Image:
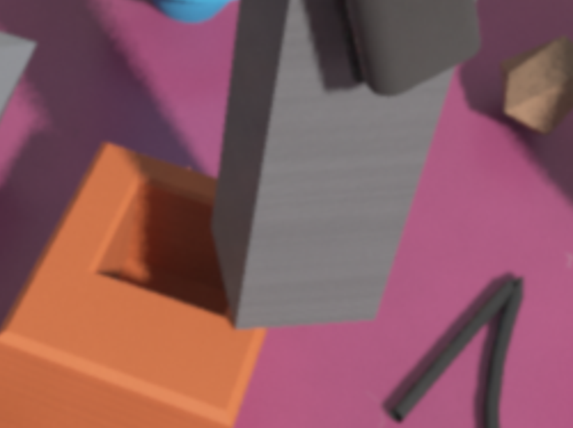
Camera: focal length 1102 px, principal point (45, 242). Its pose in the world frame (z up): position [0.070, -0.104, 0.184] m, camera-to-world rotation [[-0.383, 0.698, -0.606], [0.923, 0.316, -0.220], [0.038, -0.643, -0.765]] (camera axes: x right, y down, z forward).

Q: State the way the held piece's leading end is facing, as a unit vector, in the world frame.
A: [0.00, 0.07, -1.00]
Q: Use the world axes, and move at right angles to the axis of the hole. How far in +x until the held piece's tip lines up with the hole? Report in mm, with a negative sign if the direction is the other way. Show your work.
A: Move right ≈ -19.7 mm, along [-0.09, 1.00, 0.00]
Move away from the camera ≈ 1.1 mm, along [-1.00, -0.09, 0.00]
x: -19.7 × -0.09 + 1.1 × -1.0 = 0.7 mm
=> 0.7
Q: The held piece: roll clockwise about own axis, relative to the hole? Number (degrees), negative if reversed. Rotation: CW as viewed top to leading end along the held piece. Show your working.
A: Across its leading end, its midline runs from (222, 276) to (356, 266)
Matched to the hole, that would run from (224, 253) to (357, 290)
So it's rolled about 27° counterclockwise
=> -27
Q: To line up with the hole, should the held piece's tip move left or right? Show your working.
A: Leading end at (289, 271), hole at (180, 242)
Gap along the axis ≈ 1.2 mm
Pushed straight in, it lands at (288, 275)
Its miss has a component of 112.7 px right
Scale that way ≈ 5.73 px/mm
Offset = 112.7 / 5.73 = 19.7 mm
=> Left
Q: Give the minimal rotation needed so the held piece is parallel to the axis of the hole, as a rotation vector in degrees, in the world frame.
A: [-4, 0, 0]
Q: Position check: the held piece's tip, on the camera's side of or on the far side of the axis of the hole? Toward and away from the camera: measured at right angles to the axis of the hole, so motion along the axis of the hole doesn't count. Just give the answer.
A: Camera's side
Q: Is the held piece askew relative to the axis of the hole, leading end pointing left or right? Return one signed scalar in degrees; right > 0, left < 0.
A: 4
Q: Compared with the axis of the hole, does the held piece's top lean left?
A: Yes
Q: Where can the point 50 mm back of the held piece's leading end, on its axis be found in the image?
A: (338, 42)
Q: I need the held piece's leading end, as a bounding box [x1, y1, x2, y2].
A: [211, 217, 374, 330]
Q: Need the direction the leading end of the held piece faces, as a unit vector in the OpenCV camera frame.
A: [0.03, 0.66, 0.75]
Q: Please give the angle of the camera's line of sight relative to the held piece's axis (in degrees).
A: 41°
